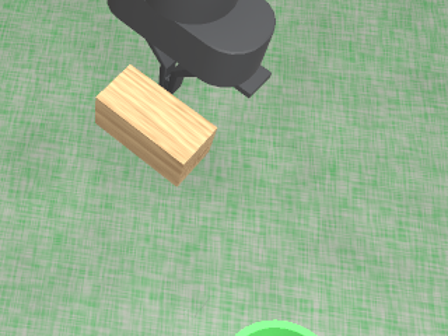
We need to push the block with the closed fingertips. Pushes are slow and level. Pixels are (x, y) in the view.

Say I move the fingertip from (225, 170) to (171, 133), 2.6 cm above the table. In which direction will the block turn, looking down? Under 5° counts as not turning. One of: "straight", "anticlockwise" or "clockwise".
straight
